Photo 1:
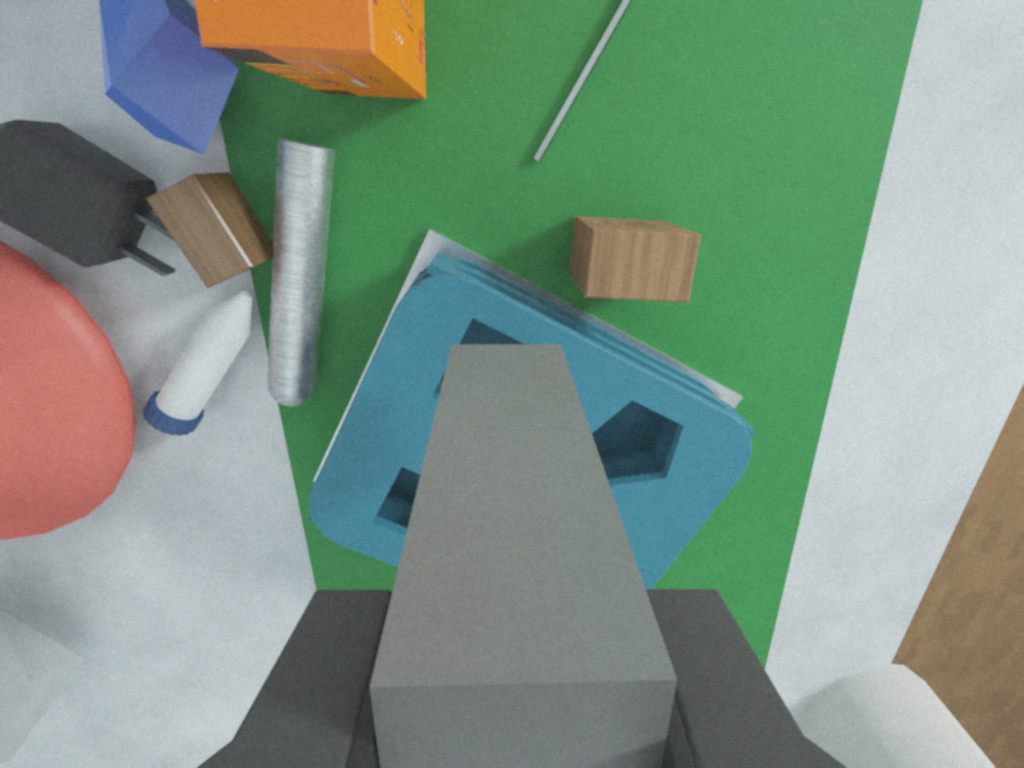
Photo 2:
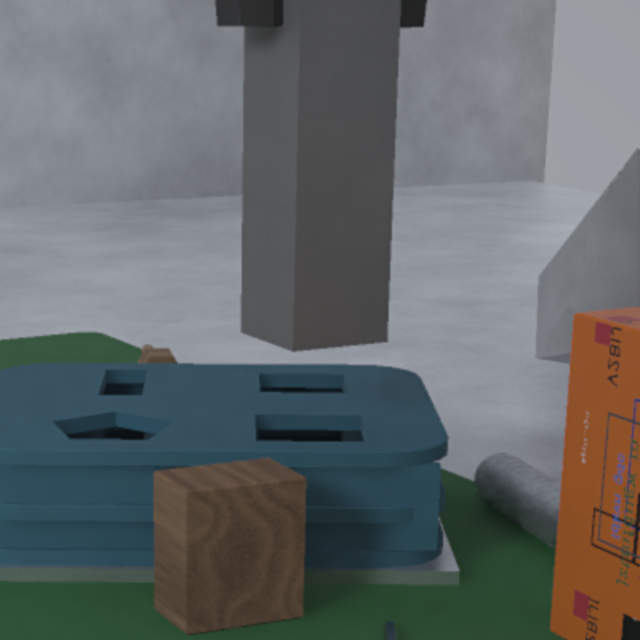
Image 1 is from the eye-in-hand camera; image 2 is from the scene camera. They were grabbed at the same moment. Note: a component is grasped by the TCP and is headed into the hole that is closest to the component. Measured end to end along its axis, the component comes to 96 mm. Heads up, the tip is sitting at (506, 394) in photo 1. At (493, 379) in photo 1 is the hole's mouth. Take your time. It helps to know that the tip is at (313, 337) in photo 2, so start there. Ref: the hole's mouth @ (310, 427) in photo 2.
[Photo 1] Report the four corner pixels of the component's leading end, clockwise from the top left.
(451, 344), (560, 344), (556, 440), (455, 440)
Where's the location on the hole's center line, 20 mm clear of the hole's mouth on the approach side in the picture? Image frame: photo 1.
(493, 406)
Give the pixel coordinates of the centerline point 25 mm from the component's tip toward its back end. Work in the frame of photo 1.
(508, 440)
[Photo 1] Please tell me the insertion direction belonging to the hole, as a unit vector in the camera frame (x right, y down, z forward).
[-0.04, -0.39, 0.92]
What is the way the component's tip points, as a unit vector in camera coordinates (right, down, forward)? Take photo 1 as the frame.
[-0.04, -0.39, 0.92]
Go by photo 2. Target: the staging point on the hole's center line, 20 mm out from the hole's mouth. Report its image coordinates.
(312, 353)
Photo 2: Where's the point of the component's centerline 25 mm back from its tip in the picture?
(315, 239)
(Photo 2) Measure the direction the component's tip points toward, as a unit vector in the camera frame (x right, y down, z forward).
[0.00, 0.94, 0.34]
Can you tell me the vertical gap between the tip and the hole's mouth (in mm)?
25.7
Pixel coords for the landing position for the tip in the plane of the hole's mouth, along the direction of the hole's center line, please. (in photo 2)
(310, 434)
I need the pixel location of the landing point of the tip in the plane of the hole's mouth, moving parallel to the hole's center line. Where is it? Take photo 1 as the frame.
(504, 360)
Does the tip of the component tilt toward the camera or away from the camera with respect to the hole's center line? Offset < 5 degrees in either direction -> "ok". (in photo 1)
ok
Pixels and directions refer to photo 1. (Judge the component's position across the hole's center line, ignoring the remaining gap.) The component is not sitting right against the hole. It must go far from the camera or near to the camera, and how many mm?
Far from the camera, by 6.0 mm.
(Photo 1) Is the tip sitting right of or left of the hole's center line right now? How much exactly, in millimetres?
3.5 mm right
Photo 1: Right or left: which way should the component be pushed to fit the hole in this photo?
It should be pushed to the left.
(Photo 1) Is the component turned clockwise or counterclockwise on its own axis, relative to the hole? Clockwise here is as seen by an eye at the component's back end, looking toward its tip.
Counterclockwise
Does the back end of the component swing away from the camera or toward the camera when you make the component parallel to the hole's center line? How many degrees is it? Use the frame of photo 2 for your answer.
0 degrees
